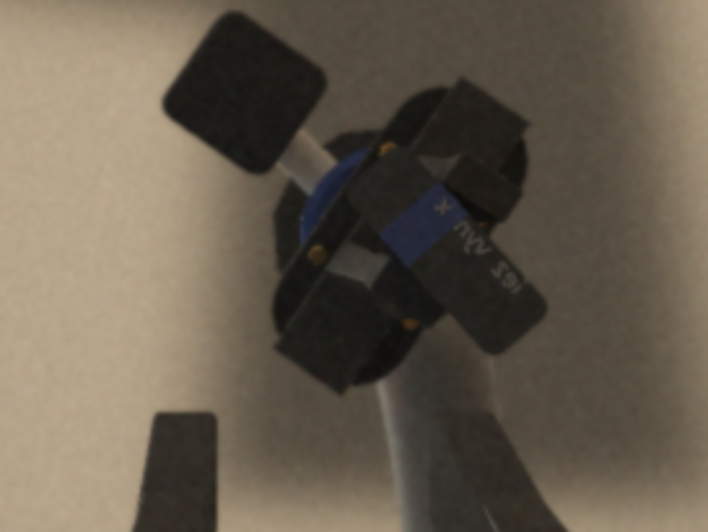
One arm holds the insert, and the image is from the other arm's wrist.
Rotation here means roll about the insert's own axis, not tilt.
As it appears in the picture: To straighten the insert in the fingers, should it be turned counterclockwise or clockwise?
counterclockwise

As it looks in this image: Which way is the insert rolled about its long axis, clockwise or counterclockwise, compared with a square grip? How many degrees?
14 degrees clockwise

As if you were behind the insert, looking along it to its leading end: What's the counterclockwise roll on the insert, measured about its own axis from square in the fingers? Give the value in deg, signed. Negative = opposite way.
14
